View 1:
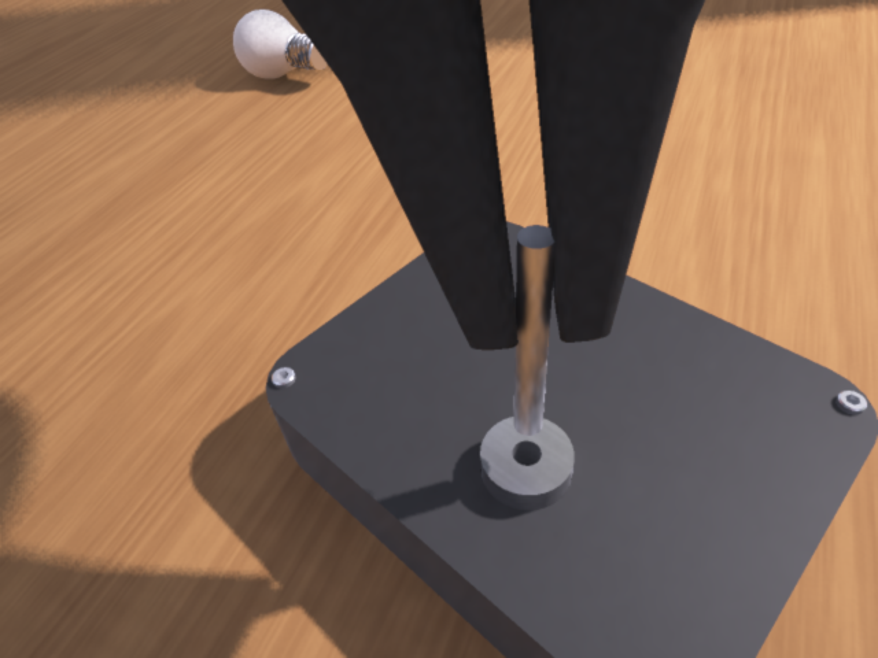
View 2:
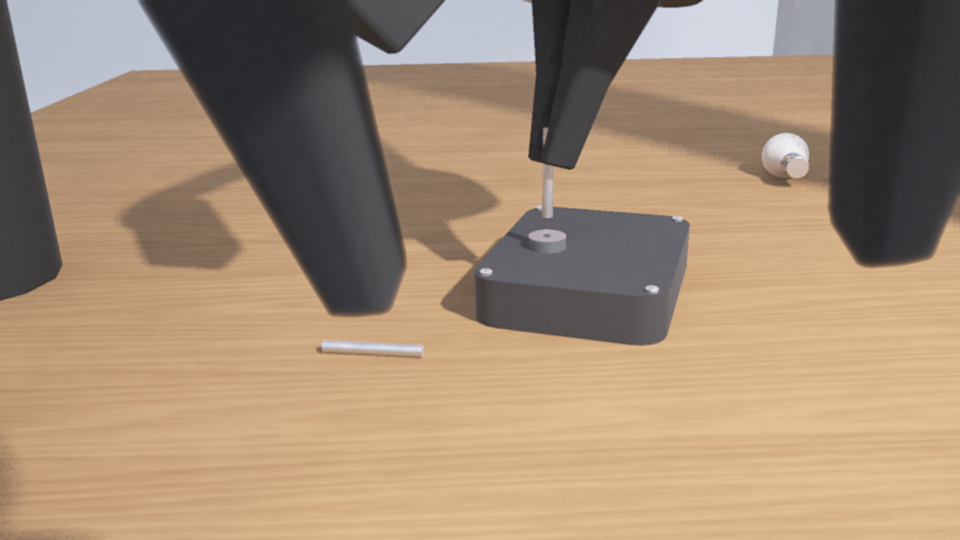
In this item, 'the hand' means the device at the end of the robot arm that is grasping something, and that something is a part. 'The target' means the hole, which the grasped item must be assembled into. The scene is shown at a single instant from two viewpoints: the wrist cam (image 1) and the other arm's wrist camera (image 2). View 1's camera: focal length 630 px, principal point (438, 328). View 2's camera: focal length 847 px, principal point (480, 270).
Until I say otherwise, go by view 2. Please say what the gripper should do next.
It's lined up and straight, so slide it straight in.
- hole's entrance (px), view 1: (526, 453)
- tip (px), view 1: (528, 423)
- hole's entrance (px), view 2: (547, 235)
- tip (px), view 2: (547, 216)
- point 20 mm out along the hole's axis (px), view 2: (547, 184)
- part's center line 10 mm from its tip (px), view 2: (547, 190)
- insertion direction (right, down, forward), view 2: [0.02, 0.93, 0.37]
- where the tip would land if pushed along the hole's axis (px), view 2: (547, 235)
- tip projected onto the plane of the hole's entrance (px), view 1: (526, 453)
